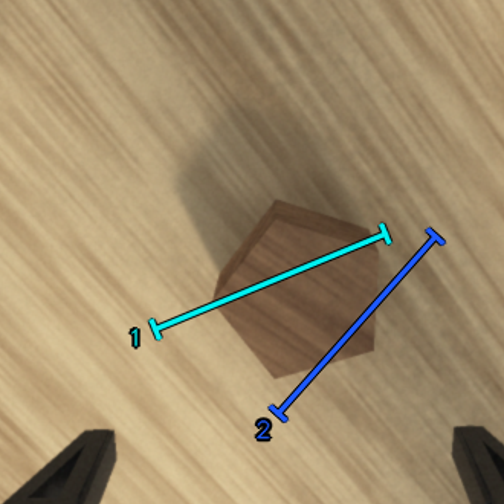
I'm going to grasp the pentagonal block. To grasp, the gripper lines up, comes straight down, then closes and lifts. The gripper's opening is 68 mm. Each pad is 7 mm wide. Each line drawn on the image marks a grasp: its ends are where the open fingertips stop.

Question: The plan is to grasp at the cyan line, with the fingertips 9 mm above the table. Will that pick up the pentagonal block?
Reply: Yes
